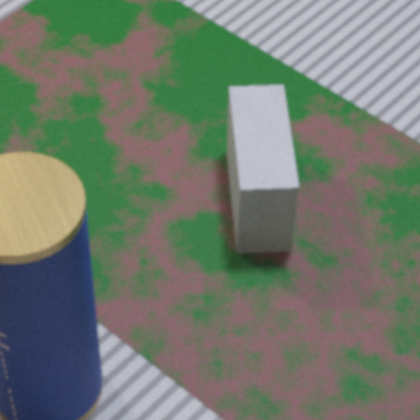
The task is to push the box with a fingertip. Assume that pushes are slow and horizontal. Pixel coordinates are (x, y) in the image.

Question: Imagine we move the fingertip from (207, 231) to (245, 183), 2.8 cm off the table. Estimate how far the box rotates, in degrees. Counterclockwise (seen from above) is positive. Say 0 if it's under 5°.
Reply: 10
